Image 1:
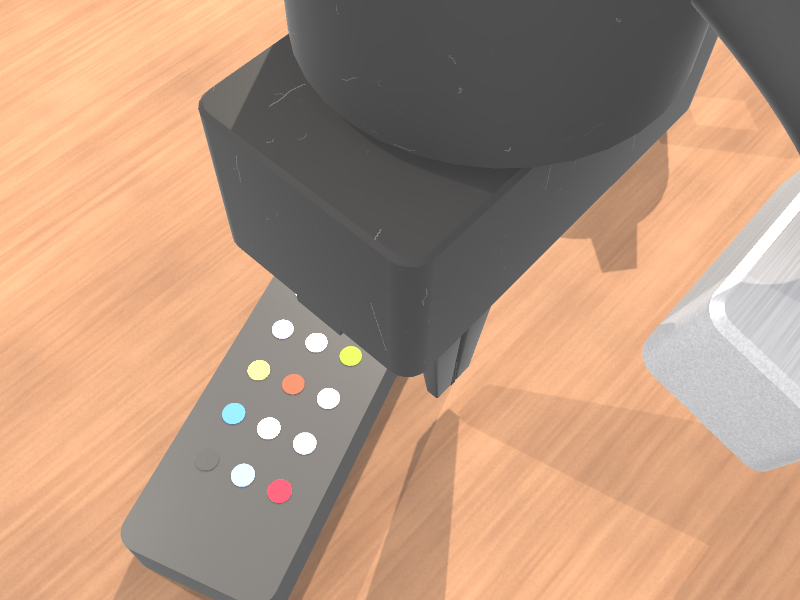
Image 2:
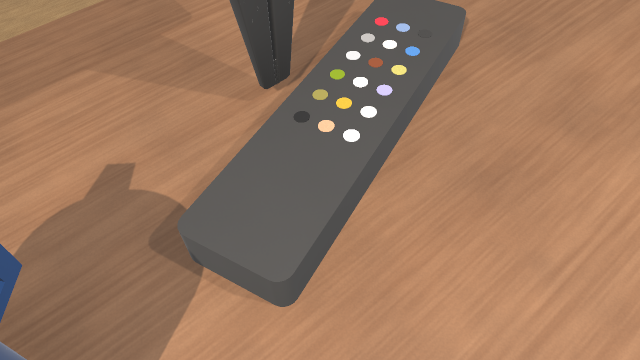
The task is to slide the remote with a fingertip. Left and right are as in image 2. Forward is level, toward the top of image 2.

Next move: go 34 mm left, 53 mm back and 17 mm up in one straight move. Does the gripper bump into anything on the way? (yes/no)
no
